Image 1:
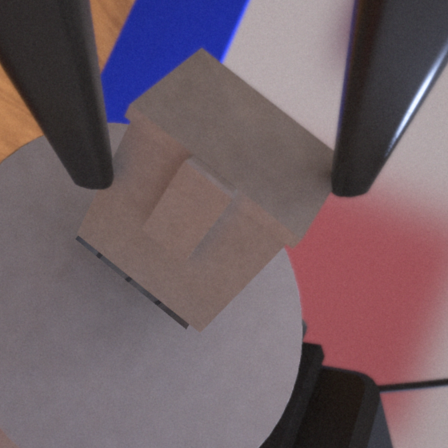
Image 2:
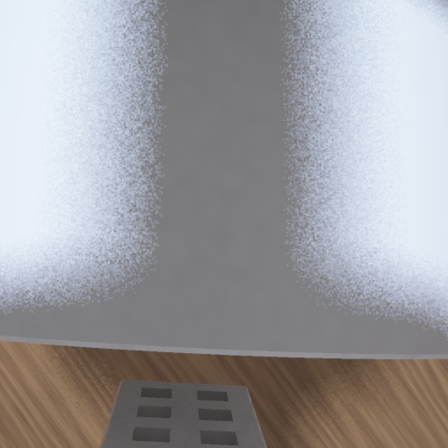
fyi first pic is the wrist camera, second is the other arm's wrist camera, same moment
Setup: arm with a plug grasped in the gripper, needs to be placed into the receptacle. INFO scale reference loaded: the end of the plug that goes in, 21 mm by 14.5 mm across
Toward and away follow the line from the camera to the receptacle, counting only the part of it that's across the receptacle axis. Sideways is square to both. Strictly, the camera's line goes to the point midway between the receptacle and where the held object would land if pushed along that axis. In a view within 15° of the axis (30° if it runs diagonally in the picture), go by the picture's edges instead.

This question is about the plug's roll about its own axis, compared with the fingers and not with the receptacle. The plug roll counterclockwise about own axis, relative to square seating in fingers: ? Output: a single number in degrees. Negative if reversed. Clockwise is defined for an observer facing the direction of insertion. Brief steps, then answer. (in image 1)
Across its leading end, its midline runs from (108,204) to (224,296)
Square in the fingers, that would run from (94,229) to (233,268)
So it's rolled about 27° clockwise
=> -27
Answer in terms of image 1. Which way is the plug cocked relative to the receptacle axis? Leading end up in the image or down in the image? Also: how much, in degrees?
down, 9°
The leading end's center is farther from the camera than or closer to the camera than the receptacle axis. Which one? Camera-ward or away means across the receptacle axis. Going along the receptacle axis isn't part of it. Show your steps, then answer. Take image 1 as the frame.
Image 1: leading end at (166,250), receptacle at (156,250)
Image 2: leading end at (184,413), receptacle at (147,325)
Let g be the gap along the axis, d the offset away from image 1's camera, and s the offset downward in image 1
s ≈ 0.9 mm
In image 1 it looks 1.1 mm out along the axis: 0.57 g + 0.82 d - 0.01 s = 1.1
In image 2 it looks 8.1 mm out along the axis: 1.0 g + 0.05 s = 8.1
Solving: g = 8.1 mm, d = -4.2 mm
=> closer
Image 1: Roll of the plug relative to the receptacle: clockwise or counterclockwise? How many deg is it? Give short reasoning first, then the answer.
Across its leading end, its midline runs from (108,204) to (224,296)
Matched to the receptacle, that would run from (105,207) to (227,291)
So it's rolled about 5° clockwise
=> clockwise, 5°
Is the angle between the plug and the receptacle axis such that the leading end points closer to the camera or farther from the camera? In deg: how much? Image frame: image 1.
farther, 1°
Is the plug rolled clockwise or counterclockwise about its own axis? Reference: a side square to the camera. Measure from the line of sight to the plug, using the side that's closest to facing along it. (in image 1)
clockwise
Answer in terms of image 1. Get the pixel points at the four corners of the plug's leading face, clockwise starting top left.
(76,235), (137,176), (247,263), (199,333)
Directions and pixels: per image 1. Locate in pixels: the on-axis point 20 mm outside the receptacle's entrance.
(222,193)
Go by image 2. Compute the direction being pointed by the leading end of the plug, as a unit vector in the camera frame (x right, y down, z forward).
[0.07, -0.99, 0.09]
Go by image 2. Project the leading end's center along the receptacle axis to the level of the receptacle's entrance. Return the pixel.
(189,327)
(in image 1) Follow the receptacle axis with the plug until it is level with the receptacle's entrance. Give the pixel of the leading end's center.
(142,270)
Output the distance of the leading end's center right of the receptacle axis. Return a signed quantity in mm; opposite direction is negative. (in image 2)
4.3
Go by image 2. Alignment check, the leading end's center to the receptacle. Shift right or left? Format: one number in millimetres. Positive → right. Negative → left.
-4.3
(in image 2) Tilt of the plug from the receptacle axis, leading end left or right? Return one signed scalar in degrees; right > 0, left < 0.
0
